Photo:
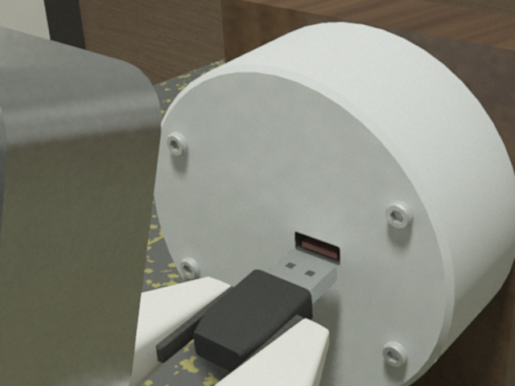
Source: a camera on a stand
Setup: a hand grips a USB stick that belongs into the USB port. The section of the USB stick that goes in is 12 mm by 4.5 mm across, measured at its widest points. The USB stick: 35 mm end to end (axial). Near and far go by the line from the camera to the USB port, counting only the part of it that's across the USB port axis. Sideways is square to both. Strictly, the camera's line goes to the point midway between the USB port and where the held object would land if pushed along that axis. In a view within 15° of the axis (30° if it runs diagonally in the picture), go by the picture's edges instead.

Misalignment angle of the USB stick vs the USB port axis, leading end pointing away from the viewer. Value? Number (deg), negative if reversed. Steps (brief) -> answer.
Leading end at [315, 264]
30 mm back along its center line: [232, 340]
If it were straight, that would be at [230, 332]
The difference has a component of 3.7 px away from the viewer
At about 2.87 px/mm, that's 3.7 / 2.87 = 1.3 mm
Its tail end leans asin(1.3 / 30) = 2° that way, so its leading end points toward the viewer
Answer: -2
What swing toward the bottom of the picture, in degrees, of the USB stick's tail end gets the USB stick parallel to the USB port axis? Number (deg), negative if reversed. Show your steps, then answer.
Leading end at [315, 264]
30 mm back along its center line: [232, 340]
If it were straight, that would be at [230, 332]
The difference has a component of 7.6 px toward the bottom of the picture
At about 4.93 px/mm, that's 7.6 / 4.93 = 1.5 mm
Its tail end leans asin(1.5 / 30) = 3° that way, so its leading end points toward the top of the picture
Answer: -3
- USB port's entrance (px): [317, 248]
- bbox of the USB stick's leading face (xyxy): [293, 247, 337, 280]
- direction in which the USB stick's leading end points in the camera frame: [0.60, -0.47, 0.65]
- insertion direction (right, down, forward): [0.62, -0.41, 0.67]
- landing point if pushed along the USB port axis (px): [321, 258]
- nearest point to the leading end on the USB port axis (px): [310, 253]
